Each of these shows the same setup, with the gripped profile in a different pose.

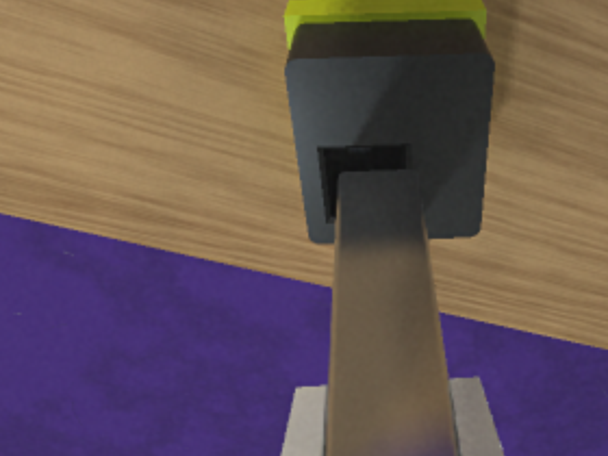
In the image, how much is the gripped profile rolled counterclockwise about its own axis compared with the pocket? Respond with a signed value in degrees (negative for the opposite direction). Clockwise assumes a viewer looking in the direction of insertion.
0

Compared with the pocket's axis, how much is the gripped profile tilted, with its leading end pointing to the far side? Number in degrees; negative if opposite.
0

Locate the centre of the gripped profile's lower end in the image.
(379, 204)

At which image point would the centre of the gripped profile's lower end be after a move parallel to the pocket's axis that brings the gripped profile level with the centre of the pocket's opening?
(379, 196)

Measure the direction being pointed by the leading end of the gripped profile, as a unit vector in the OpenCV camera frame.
[-0.06, -0.63, 0.77]

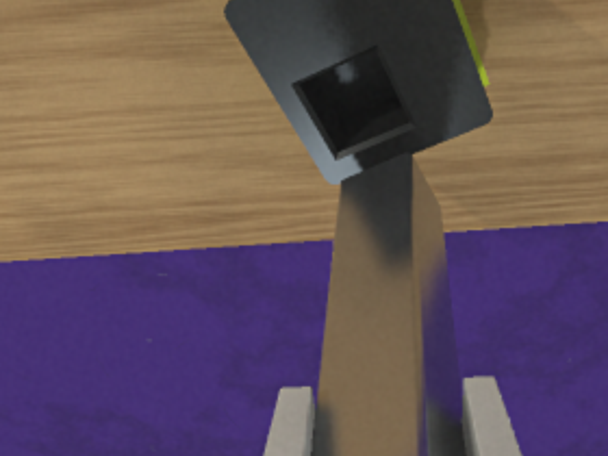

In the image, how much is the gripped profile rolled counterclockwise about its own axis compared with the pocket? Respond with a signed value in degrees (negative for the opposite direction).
2

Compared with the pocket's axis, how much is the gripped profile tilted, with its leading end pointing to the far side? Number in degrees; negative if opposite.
-2

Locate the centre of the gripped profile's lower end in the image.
(391, 196)

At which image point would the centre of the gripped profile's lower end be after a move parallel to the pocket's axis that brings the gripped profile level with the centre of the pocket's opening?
(390, 173)

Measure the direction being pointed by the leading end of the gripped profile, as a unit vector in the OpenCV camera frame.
[-0.02, -0.66, 0.75]

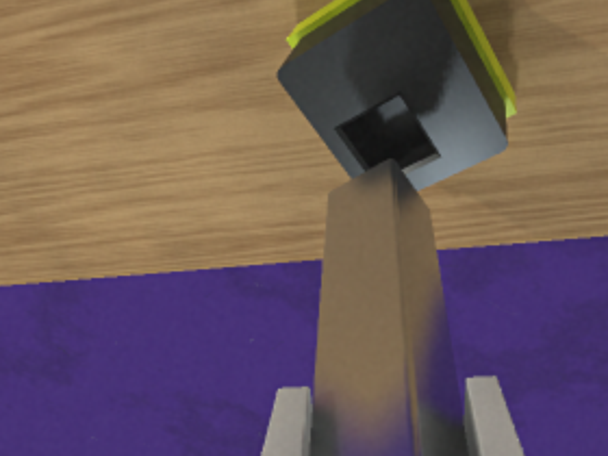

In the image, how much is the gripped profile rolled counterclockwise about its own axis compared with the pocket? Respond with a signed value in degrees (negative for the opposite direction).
-1

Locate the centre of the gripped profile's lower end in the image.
(379, 203)

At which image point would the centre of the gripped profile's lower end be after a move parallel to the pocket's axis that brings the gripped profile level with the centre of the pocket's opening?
(393, 149)

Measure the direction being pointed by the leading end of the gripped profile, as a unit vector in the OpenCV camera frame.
[-0.06, -0.63, 0.77]

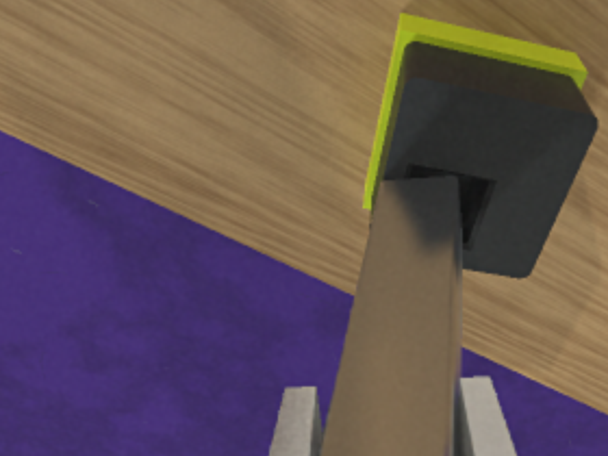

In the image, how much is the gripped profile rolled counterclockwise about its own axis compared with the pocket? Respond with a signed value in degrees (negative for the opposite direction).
19

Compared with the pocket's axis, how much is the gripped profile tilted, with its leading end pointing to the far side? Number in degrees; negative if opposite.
2

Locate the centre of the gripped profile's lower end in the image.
(422, 211)

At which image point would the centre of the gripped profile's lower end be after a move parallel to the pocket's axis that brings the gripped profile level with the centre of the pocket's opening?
(422, 207)

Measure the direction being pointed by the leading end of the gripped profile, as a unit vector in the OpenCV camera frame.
[0.08, -0.60, 0.79]

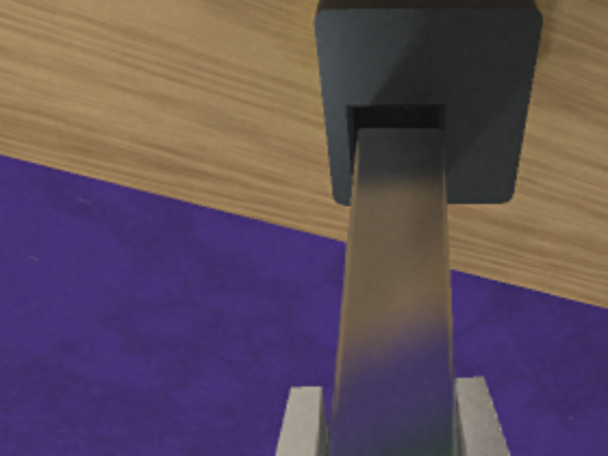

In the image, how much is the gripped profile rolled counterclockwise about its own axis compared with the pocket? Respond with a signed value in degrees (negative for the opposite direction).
1

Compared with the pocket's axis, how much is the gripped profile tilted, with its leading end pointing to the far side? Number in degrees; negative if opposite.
-6

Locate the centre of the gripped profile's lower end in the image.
(401, 161)

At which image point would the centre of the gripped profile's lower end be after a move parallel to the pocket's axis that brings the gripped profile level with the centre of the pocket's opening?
(400, 152)

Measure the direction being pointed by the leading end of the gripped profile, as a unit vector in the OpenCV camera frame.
[0.01, -0.78, 0.63]
